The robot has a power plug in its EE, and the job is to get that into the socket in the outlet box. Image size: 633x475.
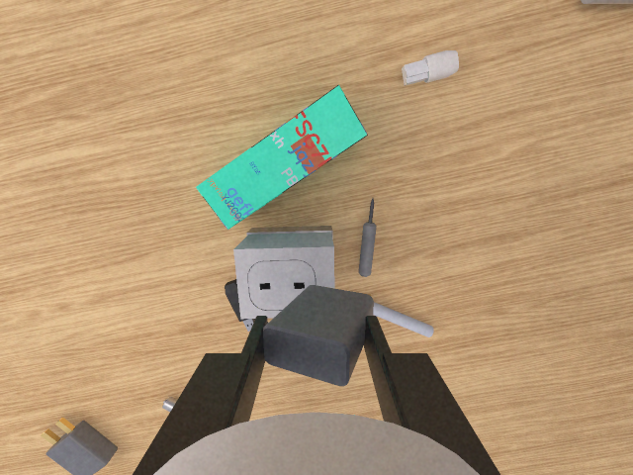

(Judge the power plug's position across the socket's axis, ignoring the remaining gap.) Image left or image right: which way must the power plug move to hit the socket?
Image left
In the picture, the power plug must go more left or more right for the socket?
More left
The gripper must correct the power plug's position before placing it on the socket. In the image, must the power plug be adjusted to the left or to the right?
To the left
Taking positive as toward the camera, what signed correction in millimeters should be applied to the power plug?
-3.1 mm
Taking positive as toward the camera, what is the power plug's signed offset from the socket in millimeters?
+3.1 mm
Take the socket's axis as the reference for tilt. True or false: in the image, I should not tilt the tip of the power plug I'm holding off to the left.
False
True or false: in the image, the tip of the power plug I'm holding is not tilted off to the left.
True
